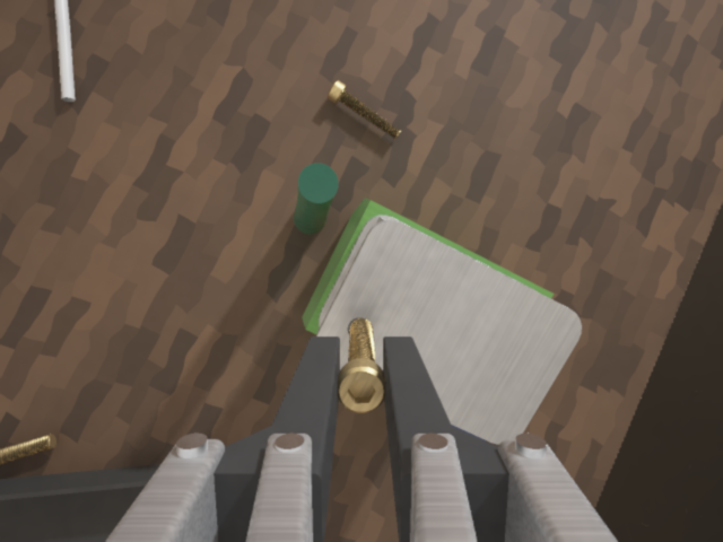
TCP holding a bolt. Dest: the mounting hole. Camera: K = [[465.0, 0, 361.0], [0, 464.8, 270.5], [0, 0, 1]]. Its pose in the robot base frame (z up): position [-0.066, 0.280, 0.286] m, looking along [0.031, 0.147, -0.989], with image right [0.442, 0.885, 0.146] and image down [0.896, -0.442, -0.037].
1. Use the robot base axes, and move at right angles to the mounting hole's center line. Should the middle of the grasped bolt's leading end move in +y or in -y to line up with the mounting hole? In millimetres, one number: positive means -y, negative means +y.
1
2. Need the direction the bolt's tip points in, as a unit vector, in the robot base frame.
[-0.14, 0.23, -0.96]
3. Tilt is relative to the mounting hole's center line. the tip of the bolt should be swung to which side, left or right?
left
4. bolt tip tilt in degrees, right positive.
2
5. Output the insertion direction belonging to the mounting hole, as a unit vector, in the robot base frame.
[-0.15, 0.19, -0.97]
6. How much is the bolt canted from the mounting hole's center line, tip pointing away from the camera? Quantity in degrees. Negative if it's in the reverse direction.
-1
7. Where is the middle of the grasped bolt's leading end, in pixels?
[361, 328]
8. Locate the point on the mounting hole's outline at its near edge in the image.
[357, 317]
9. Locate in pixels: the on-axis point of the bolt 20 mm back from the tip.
[361, 349]
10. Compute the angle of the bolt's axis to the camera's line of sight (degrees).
18°
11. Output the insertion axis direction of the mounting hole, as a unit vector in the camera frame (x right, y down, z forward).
[-0.04, -0.18, 0.98]
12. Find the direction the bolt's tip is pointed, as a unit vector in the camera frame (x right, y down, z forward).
[0.00, -0.19, 0.98]
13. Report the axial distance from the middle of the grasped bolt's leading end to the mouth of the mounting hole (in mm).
0 mm
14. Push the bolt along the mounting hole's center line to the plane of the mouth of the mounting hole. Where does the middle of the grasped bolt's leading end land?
[361, 328]
